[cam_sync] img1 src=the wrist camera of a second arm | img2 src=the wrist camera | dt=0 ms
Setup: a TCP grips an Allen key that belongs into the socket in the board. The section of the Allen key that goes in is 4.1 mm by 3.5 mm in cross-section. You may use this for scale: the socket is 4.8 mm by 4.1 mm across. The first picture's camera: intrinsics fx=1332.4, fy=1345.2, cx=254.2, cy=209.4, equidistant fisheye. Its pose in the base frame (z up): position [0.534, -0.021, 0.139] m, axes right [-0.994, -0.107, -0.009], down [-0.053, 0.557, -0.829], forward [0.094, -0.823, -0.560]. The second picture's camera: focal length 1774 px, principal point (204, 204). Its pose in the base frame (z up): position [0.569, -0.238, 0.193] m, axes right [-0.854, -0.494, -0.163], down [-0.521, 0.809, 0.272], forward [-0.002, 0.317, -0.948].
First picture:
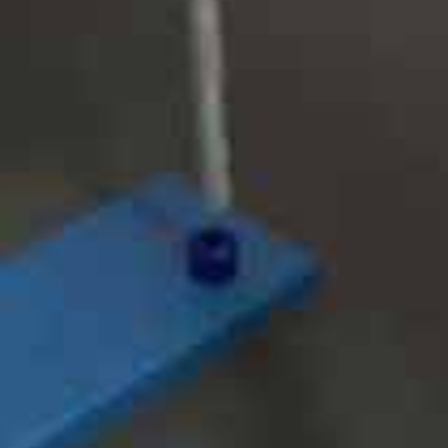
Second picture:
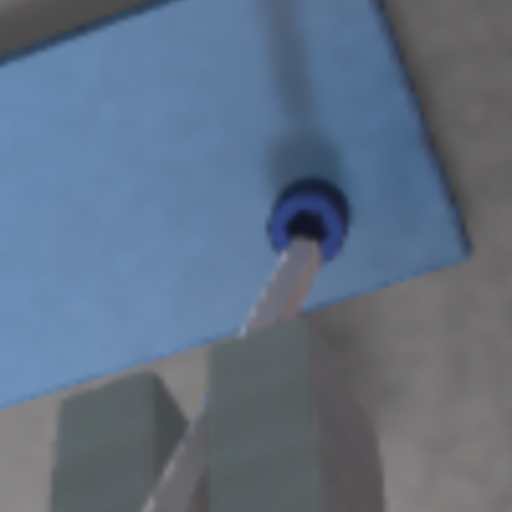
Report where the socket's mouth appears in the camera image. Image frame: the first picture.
(212, 239)
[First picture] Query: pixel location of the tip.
(215, 206)
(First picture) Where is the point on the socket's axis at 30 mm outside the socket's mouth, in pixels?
(207, 62)
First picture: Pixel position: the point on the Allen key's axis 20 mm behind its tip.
(207, 86)
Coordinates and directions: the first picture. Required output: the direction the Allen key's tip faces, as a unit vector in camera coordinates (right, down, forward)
[0.04, 0.83, 0.55]
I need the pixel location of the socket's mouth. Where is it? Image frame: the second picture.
(306, 230)
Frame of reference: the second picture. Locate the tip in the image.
(303, 256)
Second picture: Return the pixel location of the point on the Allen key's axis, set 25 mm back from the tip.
(263, 337)
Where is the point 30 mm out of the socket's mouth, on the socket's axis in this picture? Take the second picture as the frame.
(267, 331)
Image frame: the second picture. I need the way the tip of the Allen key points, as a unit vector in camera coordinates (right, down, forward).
[0.19, -0.25, 0.95]
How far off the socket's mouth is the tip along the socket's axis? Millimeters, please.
6.3 mm
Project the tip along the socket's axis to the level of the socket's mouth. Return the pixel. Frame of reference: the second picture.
(310, 237)
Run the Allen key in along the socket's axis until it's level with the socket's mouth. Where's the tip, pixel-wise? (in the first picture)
(216, 241)
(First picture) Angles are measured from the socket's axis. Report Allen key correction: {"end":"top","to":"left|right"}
{"end":"top","to":"right"}
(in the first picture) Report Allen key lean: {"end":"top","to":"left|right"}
{"end":"top","to":"left"}
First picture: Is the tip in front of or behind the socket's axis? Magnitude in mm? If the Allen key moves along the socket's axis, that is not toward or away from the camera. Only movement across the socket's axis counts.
0.5 mm in front
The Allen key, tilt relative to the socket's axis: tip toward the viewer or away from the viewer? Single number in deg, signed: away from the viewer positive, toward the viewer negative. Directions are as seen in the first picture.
-0.8
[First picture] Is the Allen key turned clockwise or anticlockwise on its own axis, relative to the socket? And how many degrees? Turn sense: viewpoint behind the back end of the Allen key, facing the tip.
Can't tell exactly from this view: probably between 17.0° clockwise and 15.0° anticlockwise. I'd look again from closer, or from another side.
